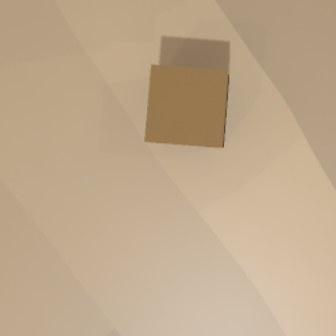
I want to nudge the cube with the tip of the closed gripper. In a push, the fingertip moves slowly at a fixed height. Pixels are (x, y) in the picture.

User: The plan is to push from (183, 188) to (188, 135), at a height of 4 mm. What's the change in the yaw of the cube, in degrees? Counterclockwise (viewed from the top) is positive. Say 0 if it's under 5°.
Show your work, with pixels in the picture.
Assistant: In the picture, it goes mostly up.
The center of mass is at (190, 108).
The push's line passes through the center of mass.
Pushing up, through the center of mass, slides it with almost no turn.
Answer: 0
